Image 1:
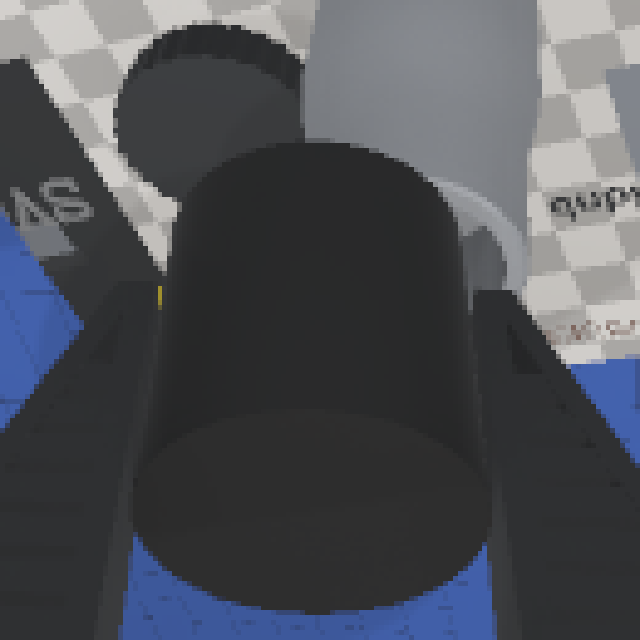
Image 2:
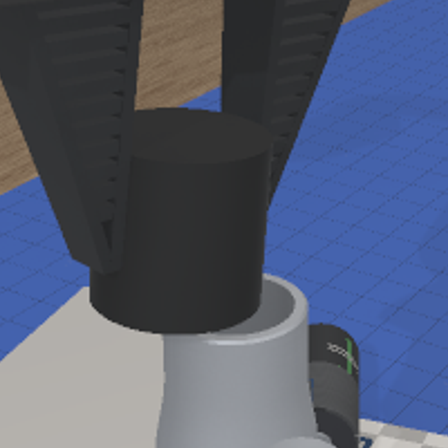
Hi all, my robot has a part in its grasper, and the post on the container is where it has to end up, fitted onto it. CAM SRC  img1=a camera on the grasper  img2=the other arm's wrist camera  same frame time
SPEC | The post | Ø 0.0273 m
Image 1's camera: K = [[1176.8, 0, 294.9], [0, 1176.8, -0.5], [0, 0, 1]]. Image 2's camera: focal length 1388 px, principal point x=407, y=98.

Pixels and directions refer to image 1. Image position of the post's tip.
x=405, y=266
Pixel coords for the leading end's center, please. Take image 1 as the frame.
x=315, y=246
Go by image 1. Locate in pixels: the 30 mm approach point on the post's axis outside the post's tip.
x=385, y=513
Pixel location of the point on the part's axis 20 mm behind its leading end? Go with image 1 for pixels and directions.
x=312, y=404
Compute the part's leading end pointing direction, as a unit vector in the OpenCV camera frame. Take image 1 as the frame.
[0.03, -0.58, 0.82]
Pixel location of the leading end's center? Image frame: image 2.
x=175, y=297
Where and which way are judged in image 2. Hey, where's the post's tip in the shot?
x=235, y=304
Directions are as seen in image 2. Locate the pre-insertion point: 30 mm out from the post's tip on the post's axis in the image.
x=233, y=157
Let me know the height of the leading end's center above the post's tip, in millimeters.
3.5
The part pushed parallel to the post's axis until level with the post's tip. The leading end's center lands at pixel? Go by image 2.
x=176, y=314
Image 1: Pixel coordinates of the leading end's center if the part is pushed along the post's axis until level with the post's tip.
x=319, y=223
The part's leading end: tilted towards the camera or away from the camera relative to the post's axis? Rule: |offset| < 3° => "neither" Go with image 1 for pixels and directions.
neither
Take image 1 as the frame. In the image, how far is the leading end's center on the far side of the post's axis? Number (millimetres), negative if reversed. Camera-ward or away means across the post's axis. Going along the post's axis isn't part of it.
-5.0
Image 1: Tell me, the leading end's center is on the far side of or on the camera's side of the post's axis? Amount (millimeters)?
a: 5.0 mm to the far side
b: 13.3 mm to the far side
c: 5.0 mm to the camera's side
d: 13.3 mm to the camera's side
c
